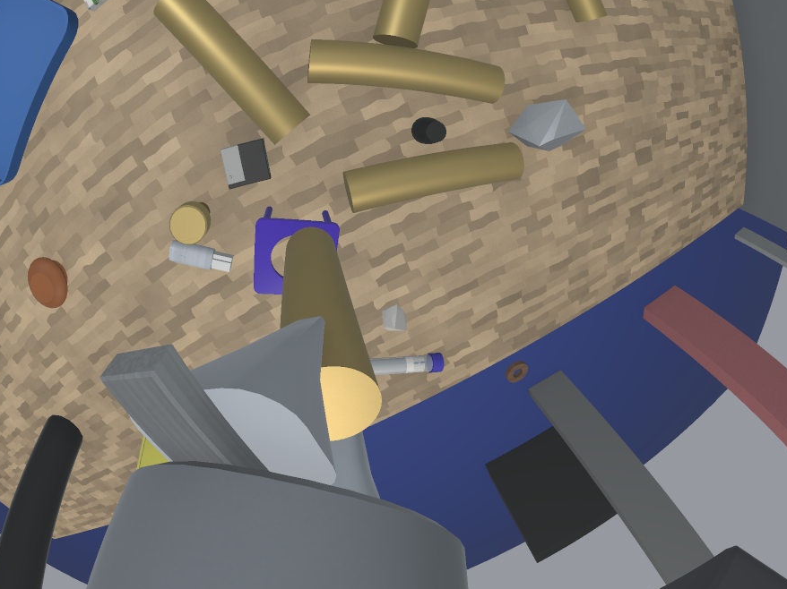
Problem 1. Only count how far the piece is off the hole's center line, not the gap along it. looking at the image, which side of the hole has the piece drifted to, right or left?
right
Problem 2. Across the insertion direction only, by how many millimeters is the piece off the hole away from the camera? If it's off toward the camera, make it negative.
-7.9 mm
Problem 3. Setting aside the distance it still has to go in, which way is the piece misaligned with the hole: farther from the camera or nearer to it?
Nearer
